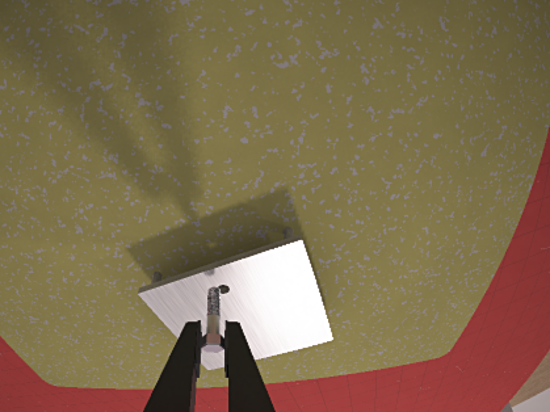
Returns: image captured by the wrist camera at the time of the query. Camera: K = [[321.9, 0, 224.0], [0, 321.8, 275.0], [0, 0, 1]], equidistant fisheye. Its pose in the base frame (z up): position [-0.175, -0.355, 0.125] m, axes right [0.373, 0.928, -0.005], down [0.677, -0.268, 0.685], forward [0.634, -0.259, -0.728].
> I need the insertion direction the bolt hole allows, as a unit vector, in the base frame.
[0.00, 0.00, -1.00]
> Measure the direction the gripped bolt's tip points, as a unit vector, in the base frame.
[-0.18, 0.08, -0.98]
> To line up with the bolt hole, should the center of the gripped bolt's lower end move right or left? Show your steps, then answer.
Tip at [214, 290], bolt hole at [223, 289]
Gap along the axis ≈ 6.3 mm
Pushed straight in, it lands at [214, 280]
Its miss has a component of 8.8 px left
Scale that way ≈ 2.1 px/mm
Offset = 8.8 / 2.1 = 4.2 mm
Answer: Right
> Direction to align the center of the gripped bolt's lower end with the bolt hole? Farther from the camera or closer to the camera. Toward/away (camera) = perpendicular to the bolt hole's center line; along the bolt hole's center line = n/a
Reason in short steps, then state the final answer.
Tip at [214, 290], bolt hole at [223, 289]
Gap along the axis ≈ 6.3 mm
Pushed straight in, it lands at [214, 280]
Its miss has a component of 8.8 px closer to the camera
Scale that way ≈ 1.49 px/mm
Offset = 8.8 / 1.49 = 5.9 mm
Answer: Farther
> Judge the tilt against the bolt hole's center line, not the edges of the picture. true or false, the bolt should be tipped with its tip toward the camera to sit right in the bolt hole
false
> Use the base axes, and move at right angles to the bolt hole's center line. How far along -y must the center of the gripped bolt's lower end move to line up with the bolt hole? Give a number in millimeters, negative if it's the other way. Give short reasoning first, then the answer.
Move right ≈ 4.2 mm, along [0.40, 0.92, 0.00]
Move farther from the camera ≈ 5.9 mm, along [0.92, -0.40, 0.00]
y: 4.2 × 0.92 + 5.9 × -0.4 = 1.5 mm
Answer: -1.5
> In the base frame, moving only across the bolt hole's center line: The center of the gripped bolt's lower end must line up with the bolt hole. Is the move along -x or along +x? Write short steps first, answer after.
Move right ≈ 4.2 mm, along [0.40, 0.92, 0.00]
Move farther from the camera ≈ 5.9 mm, along [0.92, -0.40, 0.00]
x: 4.2 × 0.4 + 5.9 × 0.92 = 7.1 mm
Answer: +x
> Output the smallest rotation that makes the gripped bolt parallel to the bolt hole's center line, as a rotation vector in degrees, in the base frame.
[-4, -10, 0]
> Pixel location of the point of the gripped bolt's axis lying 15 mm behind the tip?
[213, 319]
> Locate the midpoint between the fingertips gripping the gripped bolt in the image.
[213, 328]
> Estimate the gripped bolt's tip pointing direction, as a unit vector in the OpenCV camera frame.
[0.01, -0.81, 0.58]
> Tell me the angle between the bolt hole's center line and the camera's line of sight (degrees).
46
